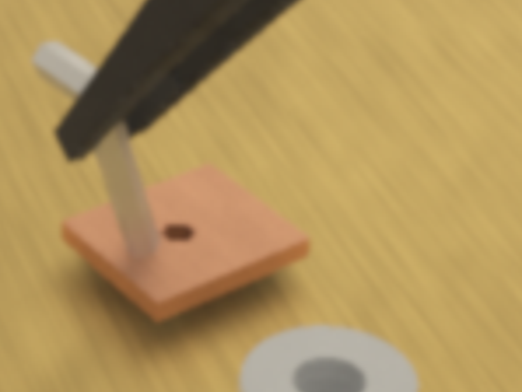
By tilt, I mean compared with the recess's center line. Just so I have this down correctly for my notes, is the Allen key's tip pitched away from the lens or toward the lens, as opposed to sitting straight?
Away

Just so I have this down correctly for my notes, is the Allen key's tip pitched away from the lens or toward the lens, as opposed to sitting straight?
Away

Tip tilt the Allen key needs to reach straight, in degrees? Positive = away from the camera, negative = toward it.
-11°

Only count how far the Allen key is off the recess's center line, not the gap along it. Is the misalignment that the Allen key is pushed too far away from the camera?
No

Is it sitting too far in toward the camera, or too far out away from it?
Too far in toward the camera

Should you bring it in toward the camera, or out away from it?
Out away from it

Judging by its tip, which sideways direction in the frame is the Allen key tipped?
Right

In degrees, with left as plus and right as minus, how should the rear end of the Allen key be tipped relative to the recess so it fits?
-13°

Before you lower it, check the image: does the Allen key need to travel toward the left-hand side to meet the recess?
No

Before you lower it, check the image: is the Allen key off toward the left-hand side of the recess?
Yes
